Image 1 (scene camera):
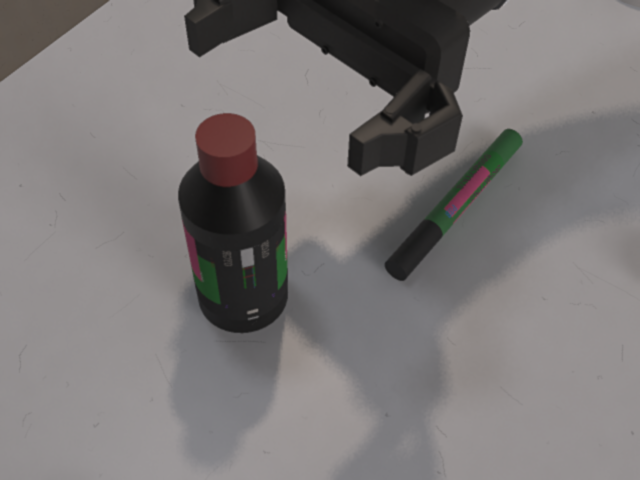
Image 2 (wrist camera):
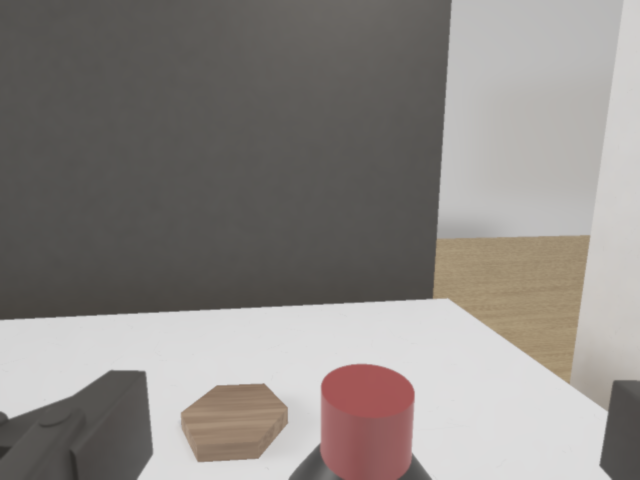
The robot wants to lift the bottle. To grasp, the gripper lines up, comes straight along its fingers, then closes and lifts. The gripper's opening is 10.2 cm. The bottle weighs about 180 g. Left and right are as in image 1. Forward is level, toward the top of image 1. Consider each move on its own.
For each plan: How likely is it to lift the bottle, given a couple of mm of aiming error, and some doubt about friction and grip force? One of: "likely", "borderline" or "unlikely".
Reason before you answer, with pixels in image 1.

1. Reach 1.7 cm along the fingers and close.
Open fingertips: (170, 57) and (321, 170)
Their height above the table: 14.7 cm
Way in: clear.
The fingers overlap it by 0.4 cm from their tips.
They meet a corner or a slope.
That's too steep for friction to hold.
Answer: unlikely

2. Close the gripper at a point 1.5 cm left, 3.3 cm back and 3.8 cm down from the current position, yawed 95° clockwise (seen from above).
Open fingertips: (149, 254) and (318, 148)
Their height above the table: 10.9 cm
Way in: clear.
The fingers overlap it by 1.2 cm from their tips.
They meet a corner or a slope.
That's too steep for friction to hold.
Answer: unlikely

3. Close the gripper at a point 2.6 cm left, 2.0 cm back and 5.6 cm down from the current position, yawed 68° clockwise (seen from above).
Open fingertips: (171, 277) and (262, 133)
Their height above the table: 9.1 cm
Way in: clear.
The fingers overlap it by 3.3 cm from their tips.
Width at the pads: 5.3 cm
Once gripped, the pads press on it head-on.
Weight: about 180 g
Center of mass: (236, 236)
The pads can hold that.
Answer: likely
